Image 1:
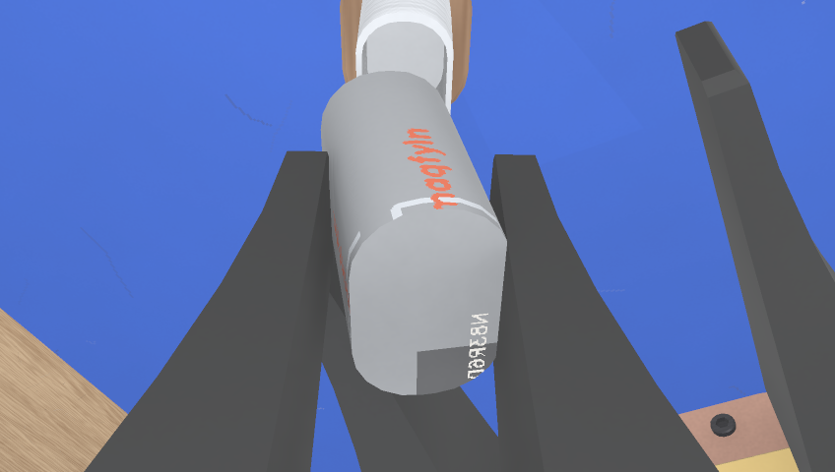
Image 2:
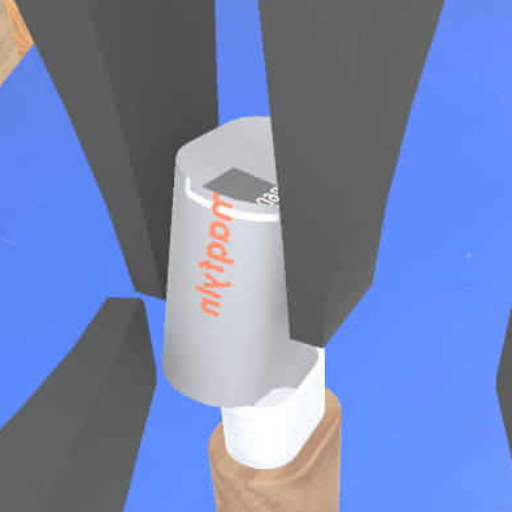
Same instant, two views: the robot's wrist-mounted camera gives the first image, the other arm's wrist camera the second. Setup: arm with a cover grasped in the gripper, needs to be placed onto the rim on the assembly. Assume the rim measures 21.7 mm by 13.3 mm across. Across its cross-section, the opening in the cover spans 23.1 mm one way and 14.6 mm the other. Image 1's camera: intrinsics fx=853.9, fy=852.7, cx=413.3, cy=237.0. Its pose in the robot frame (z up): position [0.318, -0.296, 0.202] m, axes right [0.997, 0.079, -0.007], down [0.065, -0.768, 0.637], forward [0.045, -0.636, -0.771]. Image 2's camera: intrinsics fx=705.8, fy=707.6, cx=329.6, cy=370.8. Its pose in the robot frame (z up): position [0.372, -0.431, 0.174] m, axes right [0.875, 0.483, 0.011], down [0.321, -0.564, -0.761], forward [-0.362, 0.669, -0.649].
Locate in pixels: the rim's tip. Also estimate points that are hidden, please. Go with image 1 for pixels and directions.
[404, 85]
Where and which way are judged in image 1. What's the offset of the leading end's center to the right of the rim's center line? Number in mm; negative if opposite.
-2
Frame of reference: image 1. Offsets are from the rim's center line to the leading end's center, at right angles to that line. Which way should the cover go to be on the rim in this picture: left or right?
right
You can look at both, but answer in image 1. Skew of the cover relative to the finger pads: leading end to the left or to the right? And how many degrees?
left, 10°
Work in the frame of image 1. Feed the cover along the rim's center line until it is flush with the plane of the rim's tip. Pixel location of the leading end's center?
[386, 126]
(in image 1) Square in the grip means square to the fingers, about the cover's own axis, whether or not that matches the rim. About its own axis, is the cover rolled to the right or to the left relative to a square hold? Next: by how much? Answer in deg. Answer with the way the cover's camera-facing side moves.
0°
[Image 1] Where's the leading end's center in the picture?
[384, 156]
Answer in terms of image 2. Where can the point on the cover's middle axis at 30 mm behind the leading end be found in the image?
[264, 176]
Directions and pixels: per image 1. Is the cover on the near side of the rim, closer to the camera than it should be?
No
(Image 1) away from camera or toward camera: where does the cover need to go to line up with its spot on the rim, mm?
toward camera, 7 mm
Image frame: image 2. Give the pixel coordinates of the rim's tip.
[273, 369]
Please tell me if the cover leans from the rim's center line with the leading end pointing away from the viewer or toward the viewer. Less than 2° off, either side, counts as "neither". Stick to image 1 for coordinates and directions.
away
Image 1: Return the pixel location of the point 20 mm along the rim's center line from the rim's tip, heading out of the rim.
[401, 167]
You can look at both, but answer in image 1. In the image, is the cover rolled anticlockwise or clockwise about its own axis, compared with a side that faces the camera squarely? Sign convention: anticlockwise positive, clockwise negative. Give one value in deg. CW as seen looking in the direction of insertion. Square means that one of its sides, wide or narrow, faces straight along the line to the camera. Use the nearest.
-14
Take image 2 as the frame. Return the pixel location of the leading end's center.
[236, 353]
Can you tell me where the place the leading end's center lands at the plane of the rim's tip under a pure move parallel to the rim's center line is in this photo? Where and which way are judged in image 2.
[239, 389]
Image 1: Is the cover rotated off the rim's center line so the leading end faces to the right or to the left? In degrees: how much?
left, 10°
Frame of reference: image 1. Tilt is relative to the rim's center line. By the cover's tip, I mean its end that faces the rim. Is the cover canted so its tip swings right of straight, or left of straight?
Left
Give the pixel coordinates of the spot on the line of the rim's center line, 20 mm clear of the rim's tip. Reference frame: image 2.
[268, 267]
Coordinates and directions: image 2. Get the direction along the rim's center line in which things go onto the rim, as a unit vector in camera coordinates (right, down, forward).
[-0.01, 0.76, 0.65]
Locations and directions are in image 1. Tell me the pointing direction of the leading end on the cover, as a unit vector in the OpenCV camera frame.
[-0.18, -0.57, 0.80]
